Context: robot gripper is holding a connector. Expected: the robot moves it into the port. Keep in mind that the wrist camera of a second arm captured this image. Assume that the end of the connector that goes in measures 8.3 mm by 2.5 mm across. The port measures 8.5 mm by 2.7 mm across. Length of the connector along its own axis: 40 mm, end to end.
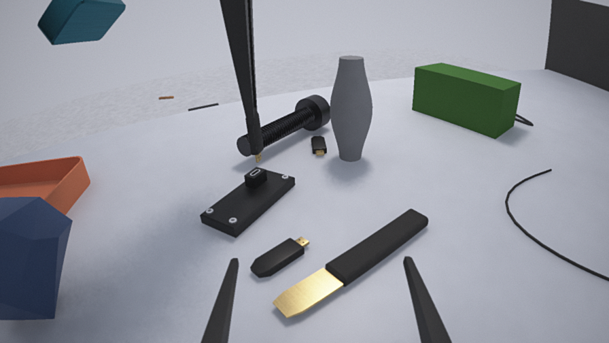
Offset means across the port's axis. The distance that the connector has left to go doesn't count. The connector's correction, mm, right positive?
-4.0 mm
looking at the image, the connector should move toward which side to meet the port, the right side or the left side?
the left side
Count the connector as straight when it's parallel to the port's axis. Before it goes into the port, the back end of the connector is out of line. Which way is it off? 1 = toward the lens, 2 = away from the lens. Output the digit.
2
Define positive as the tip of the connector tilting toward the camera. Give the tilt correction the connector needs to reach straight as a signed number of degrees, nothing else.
-7
